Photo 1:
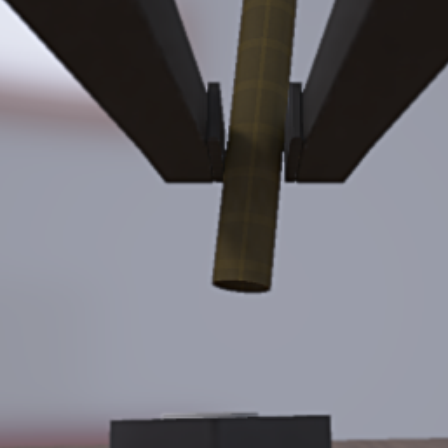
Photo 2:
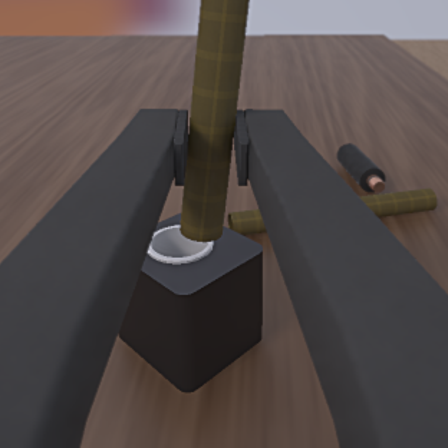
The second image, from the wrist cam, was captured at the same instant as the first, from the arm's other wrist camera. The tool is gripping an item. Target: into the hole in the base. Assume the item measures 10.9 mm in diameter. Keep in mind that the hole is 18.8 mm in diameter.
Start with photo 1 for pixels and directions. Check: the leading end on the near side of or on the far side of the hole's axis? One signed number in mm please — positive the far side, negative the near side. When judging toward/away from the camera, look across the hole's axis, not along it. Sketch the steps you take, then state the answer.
Photo 1: leading end at (241, 287), hole at (210, 412)
Photo 2: leading end at (201, 231), hole at (179, 241)
Let g be the gap along the axis, d the offset away from photo 1's camera, and s the offset to the right in photo 1
s ≈ 6.7 mm
In photo 1 it looks 22.3 mm out along the axis: 1.0 g = 22.3
In photo 2 it looks 2.3 mm out along the axis: 0.86 g + 0.51 d - 0.02 s = 2.3
Solving: g = 22.3 mm, d = -32.8 mm
So: -32.8
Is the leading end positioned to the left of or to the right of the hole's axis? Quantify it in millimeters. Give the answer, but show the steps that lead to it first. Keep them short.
Leading end at (241, 287), hole at (210, 412)
Gap along the axis ≈ 22.2 mm
Pushed straight in, it lands at (243, 410)
Its miss has a component of 33.3 px right
Scale that way ≈ 4.99 px/mm
Offset = 33.3 / 4.99 = 6.7 mm
So: Right, 6.7 mm
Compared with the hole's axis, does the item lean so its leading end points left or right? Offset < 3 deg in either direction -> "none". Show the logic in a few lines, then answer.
Leading end at (241, 287)
50 mm back along its center line: (266, 40)
If it were straight, that would be at (236, 37)
The difference has a component of 30.1 px right
At about 5.07 px/mm, that's 30.1 / 5.07 = 5.9 mm
Its top leans asin(5.9 / 50) = 7° that way, so its leading end points left
So: Left
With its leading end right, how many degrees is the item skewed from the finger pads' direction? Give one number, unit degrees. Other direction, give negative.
-5
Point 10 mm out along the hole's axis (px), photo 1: (209, 367)
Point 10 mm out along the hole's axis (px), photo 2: (178, 213)
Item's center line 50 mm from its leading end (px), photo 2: (221, 35)
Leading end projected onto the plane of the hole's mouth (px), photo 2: (203, 304)
